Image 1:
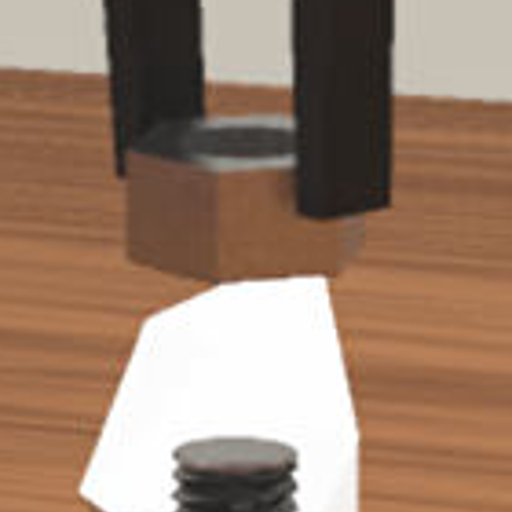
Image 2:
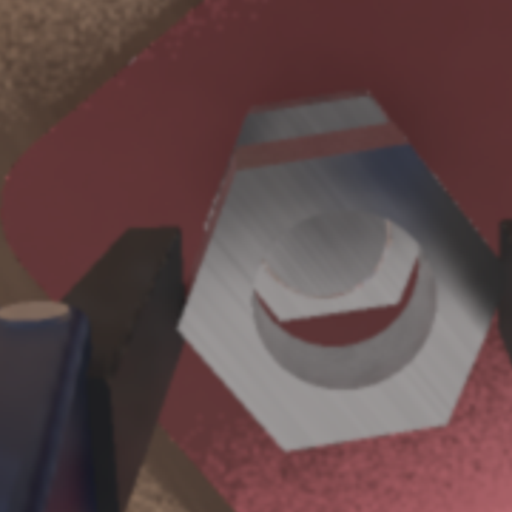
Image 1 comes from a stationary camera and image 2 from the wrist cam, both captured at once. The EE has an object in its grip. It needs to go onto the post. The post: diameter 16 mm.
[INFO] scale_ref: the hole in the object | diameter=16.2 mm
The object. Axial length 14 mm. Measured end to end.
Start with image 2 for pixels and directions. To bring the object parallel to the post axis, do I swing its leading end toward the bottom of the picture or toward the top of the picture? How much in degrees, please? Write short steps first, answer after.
Leading end at (335, 266)
10 mm back along its center line: (342, 291)
If it were straight, that would be at (335, 286)
The difference has a component of 5.3 px toward the bottom of the picture
At about 10.96 px/mm, that's 5.3 / 10.96 = 0.5 mm
Its back end leans asin(0.5 / 10) = 3° that way, so its leading end points toward the top of the picture
Final answer: 3 degrees down

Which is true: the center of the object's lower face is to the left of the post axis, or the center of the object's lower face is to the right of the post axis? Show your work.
Leading end at (335, 266), post at (322, 232)
Gap along the axis ≈ 23.6 mm
Pushed straight on, it lands at (335, 227)
Its miss has a component of 12.7 px right
Scale that way ≈ 8.96 px/mm
Offset = 12.7 / 8.96 = 1.4 mm
Final answer: Right

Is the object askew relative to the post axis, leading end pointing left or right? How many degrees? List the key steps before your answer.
Leading end at (335, 266)
10 mm back along its center line: (342, 291)
If it were straight, that would be at (335, 286)
The difference has a component of 7.1 px right
At about 11.15 px/mm, that's 7.1 / 11.15 = 0.6 mm
Its back end leans asin(0.6 / 10) = 3° that way, so its leading end points left
Final answer: 3 degrees left

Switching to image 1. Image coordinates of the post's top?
(234, 448)

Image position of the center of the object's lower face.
(246, 254)

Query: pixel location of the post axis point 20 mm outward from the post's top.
(235, 282)

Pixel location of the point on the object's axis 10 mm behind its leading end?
(247, 171)

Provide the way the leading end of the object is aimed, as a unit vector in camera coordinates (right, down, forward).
[-0.01, 0.98, 0.18]

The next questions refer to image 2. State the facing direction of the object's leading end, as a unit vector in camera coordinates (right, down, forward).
[-0.07, -0.31, 0.95]

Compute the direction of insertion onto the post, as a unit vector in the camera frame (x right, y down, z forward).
[0.00, -0.27, 0.96]

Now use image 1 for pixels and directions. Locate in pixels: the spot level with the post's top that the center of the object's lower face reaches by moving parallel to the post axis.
(245, 450)
